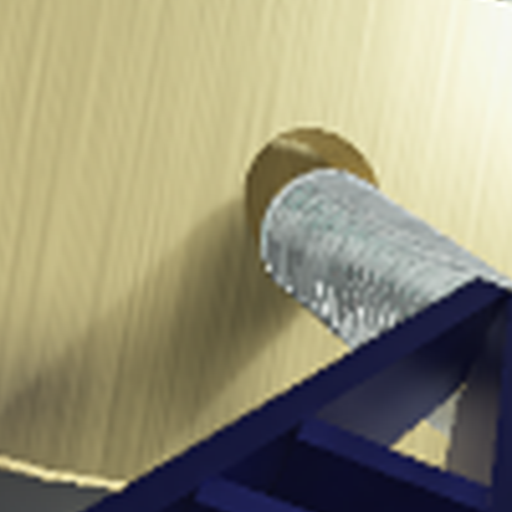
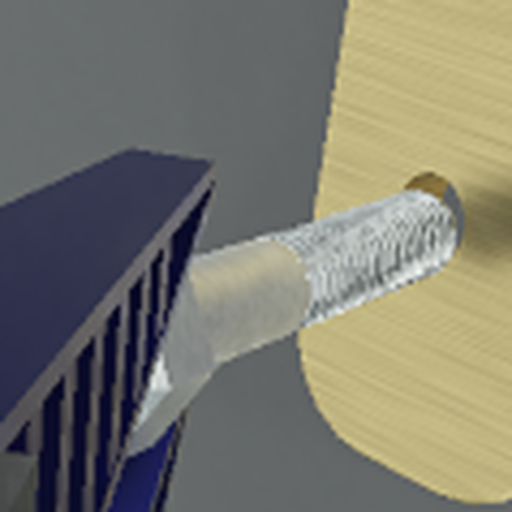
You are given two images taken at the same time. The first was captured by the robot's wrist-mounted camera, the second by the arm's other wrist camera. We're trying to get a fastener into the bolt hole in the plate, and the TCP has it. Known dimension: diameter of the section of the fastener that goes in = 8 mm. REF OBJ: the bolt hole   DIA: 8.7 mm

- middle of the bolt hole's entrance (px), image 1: [312, 200]
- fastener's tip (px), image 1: [324, 234]
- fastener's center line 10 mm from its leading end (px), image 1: [381, 280]
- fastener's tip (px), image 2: [418, 233]
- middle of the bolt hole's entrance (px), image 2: [430, 219]
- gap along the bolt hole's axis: 3.7 mm
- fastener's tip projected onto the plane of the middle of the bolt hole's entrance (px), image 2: [447, 228]
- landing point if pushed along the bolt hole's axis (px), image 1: [303, 238]

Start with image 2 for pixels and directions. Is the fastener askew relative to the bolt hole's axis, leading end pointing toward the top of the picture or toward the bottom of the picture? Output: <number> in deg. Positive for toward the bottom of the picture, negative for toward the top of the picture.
-5

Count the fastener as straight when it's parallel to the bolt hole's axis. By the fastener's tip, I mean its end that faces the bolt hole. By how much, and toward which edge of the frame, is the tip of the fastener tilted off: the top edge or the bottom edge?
5° toward the top edge

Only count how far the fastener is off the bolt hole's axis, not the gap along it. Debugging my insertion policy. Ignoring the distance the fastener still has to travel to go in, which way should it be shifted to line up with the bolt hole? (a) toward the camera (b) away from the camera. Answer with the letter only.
b

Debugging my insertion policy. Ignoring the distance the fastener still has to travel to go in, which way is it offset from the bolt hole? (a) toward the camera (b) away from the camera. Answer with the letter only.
a

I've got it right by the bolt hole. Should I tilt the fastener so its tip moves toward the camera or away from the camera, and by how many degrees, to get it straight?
Tip toward the camera, 17°
